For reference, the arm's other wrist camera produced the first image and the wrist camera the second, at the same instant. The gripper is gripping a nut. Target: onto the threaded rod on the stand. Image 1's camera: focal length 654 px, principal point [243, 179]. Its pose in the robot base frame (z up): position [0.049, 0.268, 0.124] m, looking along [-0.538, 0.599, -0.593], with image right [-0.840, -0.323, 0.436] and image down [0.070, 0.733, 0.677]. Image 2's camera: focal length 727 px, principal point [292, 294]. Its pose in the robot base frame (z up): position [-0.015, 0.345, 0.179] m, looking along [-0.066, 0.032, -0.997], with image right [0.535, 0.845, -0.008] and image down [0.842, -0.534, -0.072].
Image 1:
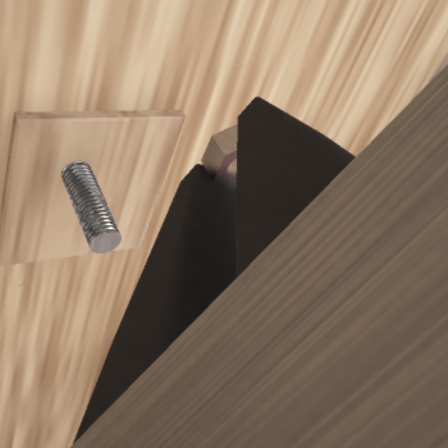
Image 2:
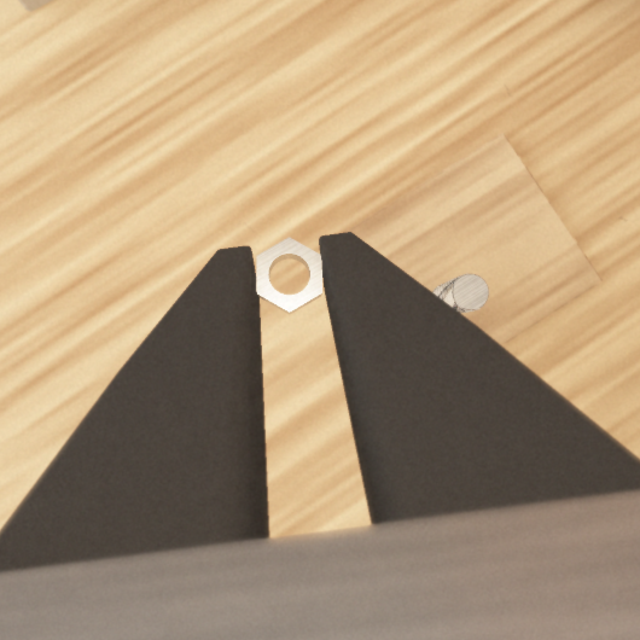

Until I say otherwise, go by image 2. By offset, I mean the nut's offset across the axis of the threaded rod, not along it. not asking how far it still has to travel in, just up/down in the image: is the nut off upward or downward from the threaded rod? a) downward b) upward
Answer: b

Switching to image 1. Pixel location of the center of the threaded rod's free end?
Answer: [106, 243]

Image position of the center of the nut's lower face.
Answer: [229, 146]

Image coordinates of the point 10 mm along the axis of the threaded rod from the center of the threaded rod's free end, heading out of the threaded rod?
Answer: [120, 275]

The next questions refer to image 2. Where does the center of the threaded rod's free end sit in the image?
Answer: [470, 291]

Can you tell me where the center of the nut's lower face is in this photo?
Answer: [289, 278]

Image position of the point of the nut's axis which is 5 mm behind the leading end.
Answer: [289, 275]

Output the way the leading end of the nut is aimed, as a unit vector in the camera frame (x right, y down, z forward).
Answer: [0.00, 0.11, 0.99]

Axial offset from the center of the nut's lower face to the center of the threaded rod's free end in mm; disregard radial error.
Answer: 1.9 mm

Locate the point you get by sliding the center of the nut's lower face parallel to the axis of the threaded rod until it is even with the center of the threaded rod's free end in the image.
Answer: [289, 279]

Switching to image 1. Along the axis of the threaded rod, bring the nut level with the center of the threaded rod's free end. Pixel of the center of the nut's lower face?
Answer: [226, 140]

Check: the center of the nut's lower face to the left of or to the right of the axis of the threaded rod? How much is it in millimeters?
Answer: Right, 35.3 mm

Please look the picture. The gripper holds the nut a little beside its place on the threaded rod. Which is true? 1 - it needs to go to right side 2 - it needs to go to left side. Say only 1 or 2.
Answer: 2
